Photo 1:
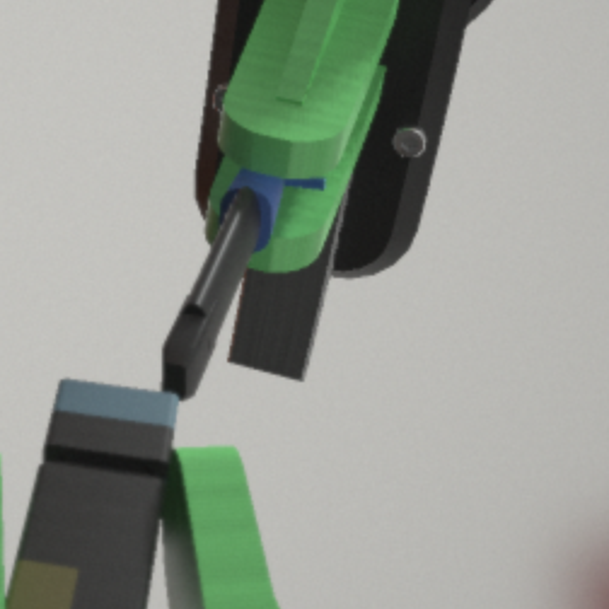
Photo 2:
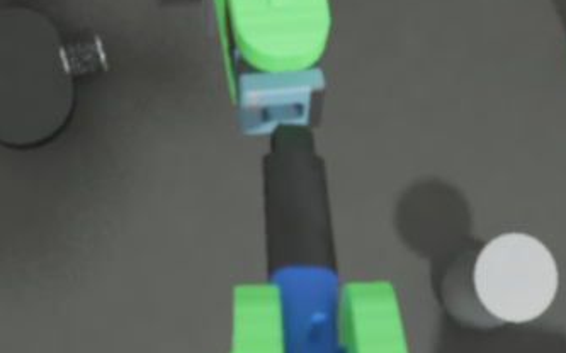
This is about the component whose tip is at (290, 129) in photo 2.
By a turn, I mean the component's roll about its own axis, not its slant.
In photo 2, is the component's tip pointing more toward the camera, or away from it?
away
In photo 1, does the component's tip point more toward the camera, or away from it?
toward
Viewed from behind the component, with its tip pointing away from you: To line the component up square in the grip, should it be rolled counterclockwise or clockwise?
counterclockwise
